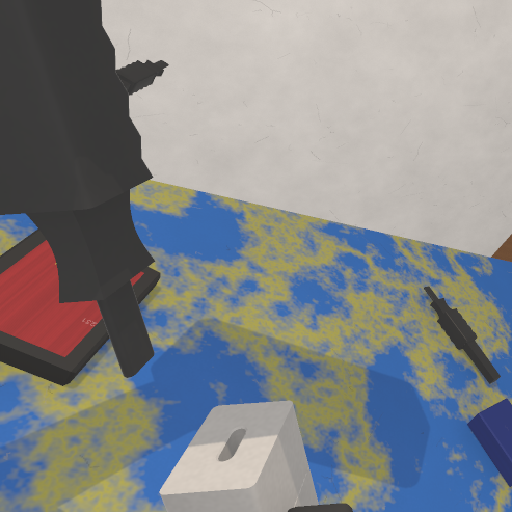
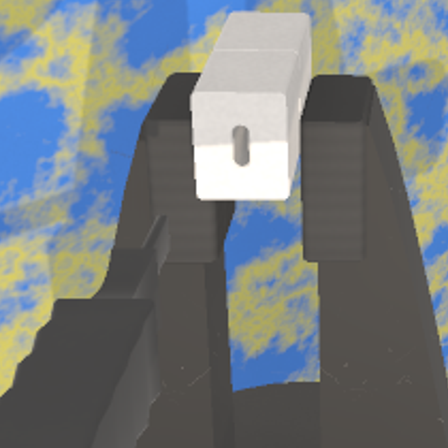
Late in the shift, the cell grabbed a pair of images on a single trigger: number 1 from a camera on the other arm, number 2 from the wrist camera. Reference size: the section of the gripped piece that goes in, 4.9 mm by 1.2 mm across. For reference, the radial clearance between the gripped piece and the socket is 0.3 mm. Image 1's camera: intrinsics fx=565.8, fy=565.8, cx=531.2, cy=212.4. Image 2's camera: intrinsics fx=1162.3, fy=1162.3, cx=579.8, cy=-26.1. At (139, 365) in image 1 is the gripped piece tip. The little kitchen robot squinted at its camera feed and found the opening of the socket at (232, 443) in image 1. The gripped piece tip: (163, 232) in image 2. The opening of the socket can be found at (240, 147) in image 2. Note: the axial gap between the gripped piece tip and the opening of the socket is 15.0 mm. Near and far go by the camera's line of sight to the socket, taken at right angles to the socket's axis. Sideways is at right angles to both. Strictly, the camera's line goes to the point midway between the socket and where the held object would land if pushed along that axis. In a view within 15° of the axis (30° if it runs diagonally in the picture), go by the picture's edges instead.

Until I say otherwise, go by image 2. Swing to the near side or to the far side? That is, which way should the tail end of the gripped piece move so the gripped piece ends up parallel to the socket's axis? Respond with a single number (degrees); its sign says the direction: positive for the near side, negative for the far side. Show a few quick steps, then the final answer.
Tip at (163, 232)
30 mm back along its center line: (77, 412)
If it were straight, that would be at (82, 426)
The difference has a component of 11.8 px to the near side
At about 9.22 px/mm, that's 11.8 / 9.22 = 1.3 mm
Its tail end leans asin(1.3 / 30) = 2° that way, so its tip points to the far side
So: -2
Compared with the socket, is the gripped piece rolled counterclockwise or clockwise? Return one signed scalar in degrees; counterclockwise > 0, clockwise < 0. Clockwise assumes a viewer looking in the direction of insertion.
0
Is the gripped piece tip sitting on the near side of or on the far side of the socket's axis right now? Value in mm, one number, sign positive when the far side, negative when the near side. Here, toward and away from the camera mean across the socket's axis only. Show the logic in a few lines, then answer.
Image 2: tip at (163, 232), socket at (240, 147)
Image 1: tip at (139, 365), socket at (232, 443)
Let g be the gap along the axis, d the offset away from image 2's camera, and s the offset to the right in image 2
s ≈ -4.7 mm
In image 2 it looks 11.3 mm out along the axis: 0.51 g + 0.86 d + 0.03 s = 11.3
In image 1 it looks 12.4 mm out along the axis: 0.78 g - 0.37 d - 0.5 s = 12.4
Solving: g = 15.0 mm, d = 4.4 mm
So: 4.4
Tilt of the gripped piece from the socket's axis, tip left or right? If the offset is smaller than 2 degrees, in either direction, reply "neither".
neither
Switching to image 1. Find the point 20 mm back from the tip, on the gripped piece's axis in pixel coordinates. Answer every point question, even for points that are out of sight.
(83, 202)
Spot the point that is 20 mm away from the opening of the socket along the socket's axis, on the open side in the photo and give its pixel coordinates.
(190, 313)
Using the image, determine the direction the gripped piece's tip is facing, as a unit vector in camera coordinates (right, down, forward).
[0.05, 0.94, 0.35]
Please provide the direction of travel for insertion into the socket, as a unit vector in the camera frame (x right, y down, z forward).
[0.04, 0.92, 0.39]
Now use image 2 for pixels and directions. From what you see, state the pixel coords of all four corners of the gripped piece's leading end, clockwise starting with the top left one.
(157, 213), (168, 213), (170, 251), (159, 251)
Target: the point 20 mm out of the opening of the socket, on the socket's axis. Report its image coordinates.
(208, 239)
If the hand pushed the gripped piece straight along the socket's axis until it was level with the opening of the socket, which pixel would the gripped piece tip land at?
(192, 163)
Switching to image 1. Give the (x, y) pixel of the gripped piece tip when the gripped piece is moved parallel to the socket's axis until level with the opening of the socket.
(176, 461)
